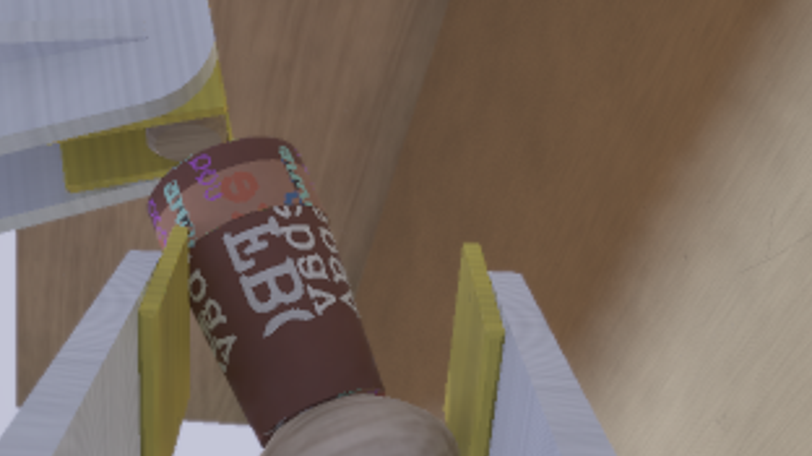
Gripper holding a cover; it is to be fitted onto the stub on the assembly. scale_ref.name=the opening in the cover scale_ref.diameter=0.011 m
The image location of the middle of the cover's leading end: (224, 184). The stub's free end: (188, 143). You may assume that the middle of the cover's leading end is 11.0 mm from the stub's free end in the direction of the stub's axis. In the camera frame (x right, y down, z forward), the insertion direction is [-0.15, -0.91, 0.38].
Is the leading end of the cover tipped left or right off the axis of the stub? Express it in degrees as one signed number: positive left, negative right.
+13.6
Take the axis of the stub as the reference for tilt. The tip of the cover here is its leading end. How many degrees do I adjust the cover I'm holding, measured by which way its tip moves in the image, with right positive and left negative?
13.6°
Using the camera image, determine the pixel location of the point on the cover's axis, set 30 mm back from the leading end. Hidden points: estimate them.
(321, 416)
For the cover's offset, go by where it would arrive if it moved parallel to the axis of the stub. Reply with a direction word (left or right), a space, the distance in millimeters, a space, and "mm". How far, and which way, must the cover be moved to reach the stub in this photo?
left 3.7 mm
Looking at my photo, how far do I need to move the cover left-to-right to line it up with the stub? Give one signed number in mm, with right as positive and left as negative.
-3.7 mm
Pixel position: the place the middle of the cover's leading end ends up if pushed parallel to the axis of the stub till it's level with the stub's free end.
(213, 105)
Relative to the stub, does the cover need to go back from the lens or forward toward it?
Back from the lens, 7.8 mm.
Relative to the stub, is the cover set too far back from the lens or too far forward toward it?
Too far forward toward the lens, 7.8 mm.
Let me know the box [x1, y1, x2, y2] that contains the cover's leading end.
[146, 135, 298, 229]
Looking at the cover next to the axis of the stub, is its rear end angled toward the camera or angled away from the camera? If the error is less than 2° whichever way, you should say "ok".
ok
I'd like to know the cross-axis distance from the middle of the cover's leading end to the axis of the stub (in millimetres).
8.6 mm
